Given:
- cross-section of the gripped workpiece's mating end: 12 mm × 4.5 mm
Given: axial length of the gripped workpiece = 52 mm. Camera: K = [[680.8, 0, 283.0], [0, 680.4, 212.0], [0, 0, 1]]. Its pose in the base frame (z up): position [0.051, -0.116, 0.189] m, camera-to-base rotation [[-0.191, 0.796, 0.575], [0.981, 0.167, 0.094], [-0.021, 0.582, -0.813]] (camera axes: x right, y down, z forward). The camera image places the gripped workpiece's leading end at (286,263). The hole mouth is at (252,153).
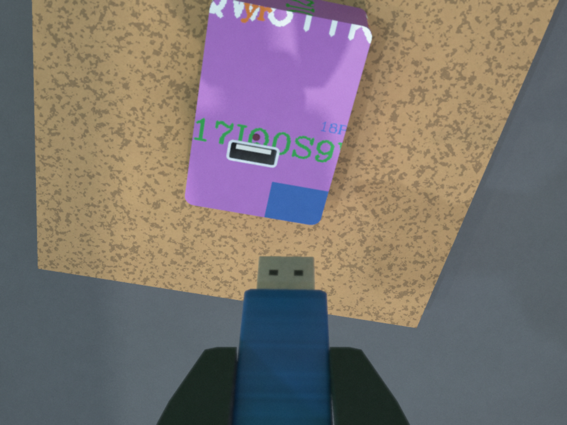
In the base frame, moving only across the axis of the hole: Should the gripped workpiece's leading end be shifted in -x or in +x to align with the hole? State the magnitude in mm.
0.7 mm +x
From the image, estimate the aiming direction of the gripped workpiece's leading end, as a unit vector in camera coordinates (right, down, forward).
[0.02, -0.58, 0.81]
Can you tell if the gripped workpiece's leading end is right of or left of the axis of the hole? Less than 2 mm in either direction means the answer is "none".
Right
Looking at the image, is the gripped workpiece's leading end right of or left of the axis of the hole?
Right
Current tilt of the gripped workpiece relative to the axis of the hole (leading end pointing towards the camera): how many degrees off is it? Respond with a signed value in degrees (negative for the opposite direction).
0
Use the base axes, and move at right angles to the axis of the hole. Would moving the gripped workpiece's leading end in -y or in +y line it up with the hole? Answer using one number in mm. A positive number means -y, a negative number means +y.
10.0
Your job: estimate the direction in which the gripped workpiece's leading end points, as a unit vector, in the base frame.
[0.00, 0.00, -1.00]
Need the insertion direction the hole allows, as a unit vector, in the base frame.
[0.00, 0.00, -1.00]
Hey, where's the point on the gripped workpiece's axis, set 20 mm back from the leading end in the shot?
(284,329)
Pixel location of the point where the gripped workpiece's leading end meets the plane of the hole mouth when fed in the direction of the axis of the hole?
(289,158)
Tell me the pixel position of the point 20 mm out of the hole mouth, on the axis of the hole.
(248,194)
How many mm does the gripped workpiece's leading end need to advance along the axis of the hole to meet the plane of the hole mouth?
44.8 mm
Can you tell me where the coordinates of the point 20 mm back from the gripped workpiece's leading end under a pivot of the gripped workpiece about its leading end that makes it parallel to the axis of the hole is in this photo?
(284,329)
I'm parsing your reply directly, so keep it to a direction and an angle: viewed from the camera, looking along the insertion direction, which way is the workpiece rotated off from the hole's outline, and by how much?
counterclockwise 11°
